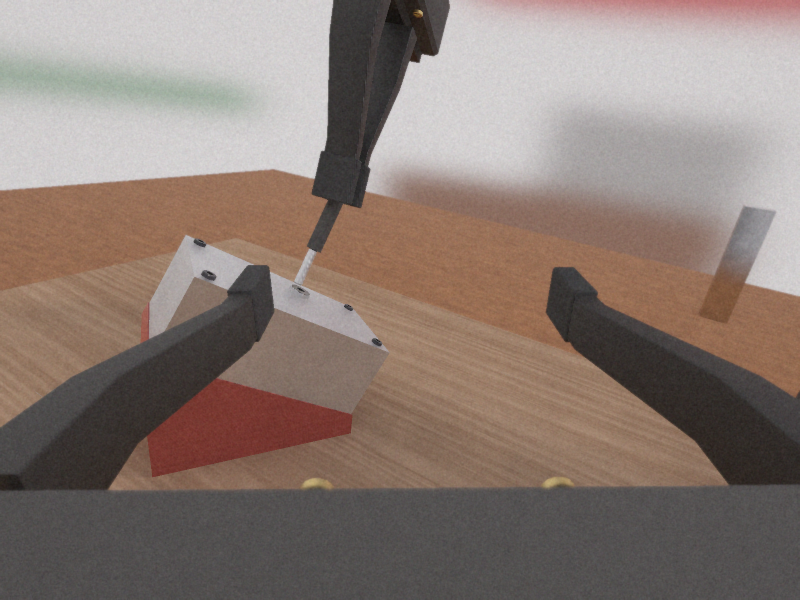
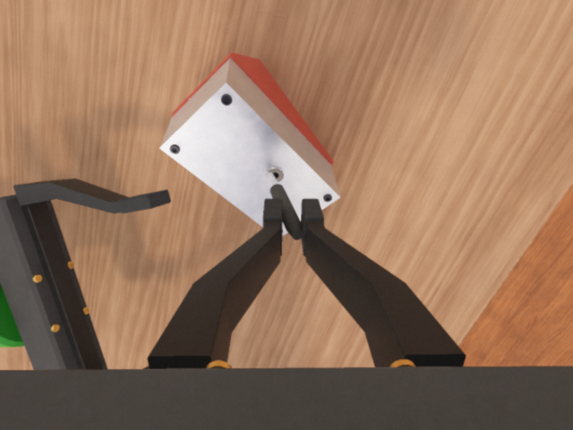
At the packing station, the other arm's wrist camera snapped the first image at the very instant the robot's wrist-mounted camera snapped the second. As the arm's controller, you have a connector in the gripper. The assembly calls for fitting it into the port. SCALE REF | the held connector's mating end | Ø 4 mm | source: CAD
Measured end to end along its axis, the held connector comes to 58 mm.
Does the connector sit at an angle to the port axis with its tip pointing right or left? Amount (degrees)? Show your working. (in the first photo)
Tip at (297, 284)
30 mm back along its center line: (324, 226)
If it were straight, that would be at (329, 229)
The difference has a component of 6.2 px left
At about 2.2 px/mm, that's 6.2 / 2.2 = 2.8 mm
Its back end leans asin(2.8 / 30) = 5° that way, so its tip points right
Answer: right, 5 degrees
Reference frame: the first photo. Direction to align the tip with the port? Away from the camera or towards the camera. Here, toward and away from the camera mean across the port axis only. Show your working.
The first photo: tip at (297, 284), port at (300, 289)
The second photo: tip at (269, 175), port at (275, 175)
Let g be the gap along the axis, d the offset away from the first photo's camera, and s the offset to the right in the first photo
s ≈ -2.6 mm
In the first photo it looks 1.5 mm out along the axis: 0.97 g + 0.23 d = 1.5
In the second photo it looks -2.8 mm across the axis (right is positive): 0.97 d + 0.26 s = -2.8
Solving: g = 2.1 mm, d = -2.2 mm
Answer: away
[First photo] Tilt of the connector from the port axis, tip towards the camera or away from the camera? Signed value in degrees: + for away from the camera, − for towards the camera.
-12
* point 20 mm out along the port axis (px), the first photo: (321, 253)
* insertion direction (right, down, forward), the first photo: [-0.52, 0.84, 0.14]
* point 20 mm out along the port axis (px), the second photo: (276, 198)
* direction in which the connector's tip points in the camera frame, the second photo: [-0.23, -0.53, 0.81]
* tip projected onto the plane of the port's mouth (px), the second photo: (269, 173)
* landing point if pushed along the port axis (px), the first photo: (295, 288)
